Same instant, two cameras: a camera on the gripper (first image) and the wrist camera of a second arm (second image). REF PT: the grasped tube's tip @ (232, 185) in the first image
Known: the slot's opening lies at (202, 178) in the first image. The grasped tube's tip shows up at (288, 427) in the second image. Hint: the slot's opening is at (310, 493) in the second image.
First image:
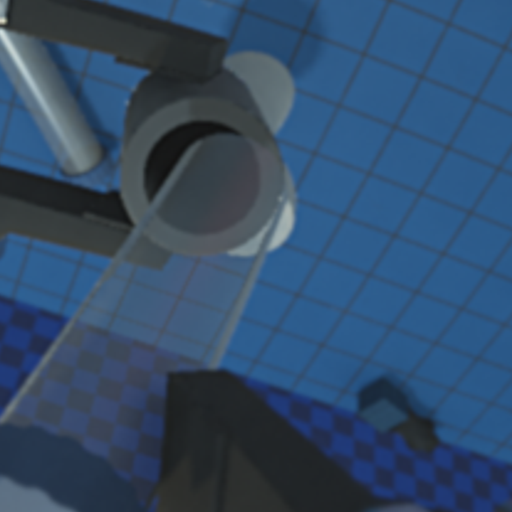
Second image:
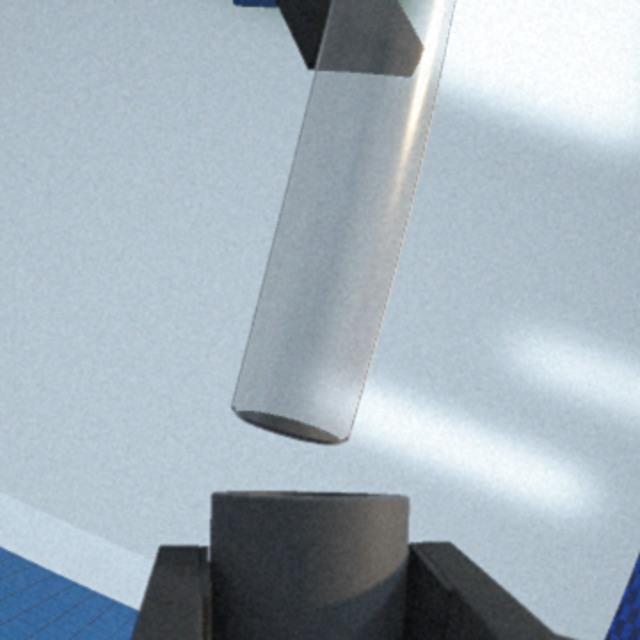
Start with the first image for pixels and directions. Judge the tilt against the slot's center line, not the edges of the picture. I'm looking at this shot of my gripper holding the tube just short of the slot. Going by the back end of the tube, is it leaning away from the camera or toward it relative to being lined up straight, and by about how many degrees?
Away from the camera, 5°

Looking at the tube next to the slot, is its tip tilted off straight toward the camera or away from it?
Its tip is tilted off toward the camera.

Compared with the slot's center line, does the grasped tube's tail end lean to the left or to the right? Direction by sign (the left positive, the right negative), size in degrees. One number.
19

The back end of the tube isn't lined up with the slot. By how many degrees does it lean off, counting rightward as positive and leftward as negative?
-19°

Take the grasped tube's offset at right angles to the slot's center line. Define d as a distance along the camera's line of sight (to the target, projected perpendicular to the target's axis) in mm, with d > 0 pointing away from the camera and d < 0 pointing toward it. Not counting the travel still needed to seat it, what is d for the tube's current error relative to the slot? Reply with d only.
-1

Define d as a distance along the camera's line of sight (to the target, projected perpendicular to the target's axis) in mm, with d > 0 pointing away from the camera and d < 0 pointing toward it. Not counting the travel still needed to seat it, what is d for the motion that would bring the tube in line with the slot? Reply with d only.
1

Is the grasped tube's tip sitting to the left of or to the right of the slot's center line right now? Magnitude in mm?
5 mm right

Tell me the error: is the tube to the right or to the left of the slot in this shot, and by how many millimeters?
To the right, 5 millimeters
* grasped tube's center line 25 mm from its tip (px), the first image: (197, 251)
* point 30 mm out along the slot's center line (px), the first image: (211, 231)
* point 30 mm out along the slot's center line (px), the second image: (311, 313)
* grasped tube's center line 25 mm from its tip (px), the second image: (327, 284)
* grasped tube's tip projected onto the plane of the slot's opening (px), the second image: (287, 492)
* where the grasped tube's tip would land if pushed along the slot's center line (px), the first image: (227, 168)
